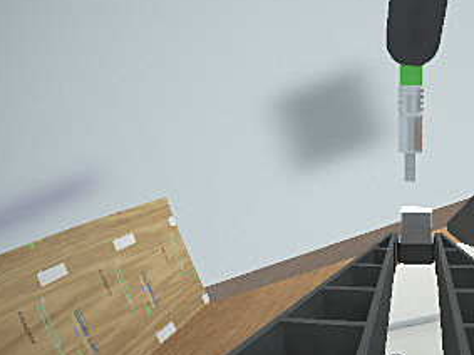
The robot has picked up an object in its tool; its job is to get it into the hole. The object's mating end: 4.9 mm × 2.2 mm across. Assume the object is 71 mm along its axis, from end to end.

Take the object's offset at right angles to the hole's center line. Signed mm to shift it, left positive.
-3.2 mm
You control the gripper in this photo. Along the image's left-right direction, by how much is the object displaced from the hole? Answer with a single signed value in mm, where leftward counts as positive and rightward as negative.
+3.2 mm
